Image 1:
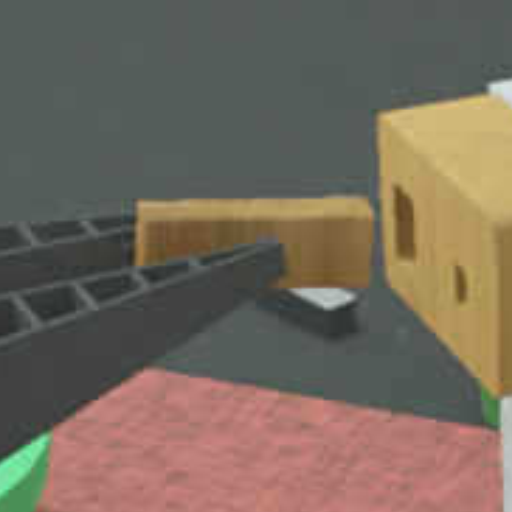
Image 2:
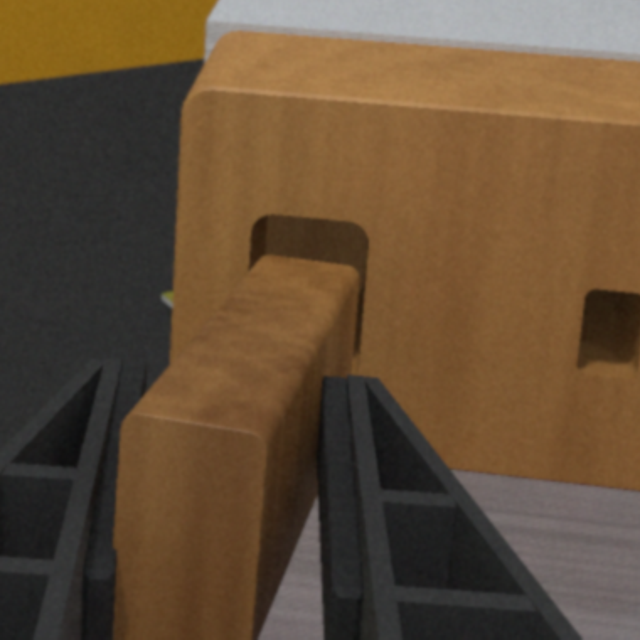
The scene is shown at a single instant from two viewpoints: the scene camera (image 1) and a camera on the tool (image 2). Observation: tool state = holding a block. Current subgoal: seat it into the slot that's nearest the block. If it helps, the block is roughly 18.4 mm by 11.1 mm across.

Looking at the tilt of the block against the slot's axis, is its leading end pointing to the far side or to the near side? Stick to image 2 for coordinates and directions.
Far side
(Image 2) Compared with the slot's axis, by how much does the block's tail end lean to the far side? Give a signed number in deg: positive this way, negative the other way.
-7
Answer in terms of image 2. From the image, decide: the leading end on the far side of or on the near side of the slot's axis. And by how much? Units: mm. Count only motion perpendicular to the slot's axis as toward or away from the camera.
0 mm
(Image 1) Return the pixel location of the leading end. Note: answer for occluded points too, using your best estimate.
[365, 242]
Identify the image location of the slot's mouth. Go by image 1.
[405, 231]
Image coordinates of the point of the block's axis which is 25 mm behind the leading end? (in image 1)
[256, 244]
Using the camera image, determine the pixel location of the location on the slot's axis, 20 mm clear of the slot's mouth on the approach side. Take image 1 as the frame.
[321, 247]
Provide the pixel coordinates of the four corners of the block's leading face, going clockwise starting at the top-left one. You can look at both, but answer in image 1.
[363, 195], [374, 213], [368, 288], [357, 269]
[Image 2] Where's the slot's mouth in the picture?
[305, 302]
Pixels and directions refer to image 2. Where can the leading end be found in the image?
[302, 343]
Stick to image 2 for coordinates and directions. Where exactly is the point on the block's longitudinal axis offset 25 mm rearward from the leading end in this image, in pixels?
[255, 422]
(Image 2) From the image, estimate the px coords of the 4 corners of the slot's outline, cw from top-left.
[251, 212], [370, 223], [357, 391], [242, 379]
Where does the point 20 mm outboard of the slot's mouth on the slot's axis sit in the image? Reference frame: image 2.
[292, 382]
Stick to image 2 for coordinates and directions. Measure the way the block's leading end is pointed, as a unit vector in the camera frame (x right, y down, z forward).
[0.26, -0.09, 0.96]
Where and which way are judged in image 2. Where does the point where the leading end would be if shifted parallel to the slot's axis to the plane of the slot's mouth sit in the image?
[307, 307]
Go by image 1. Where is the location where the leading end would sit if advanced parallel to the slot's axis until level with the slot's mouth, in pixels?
[405, 234]
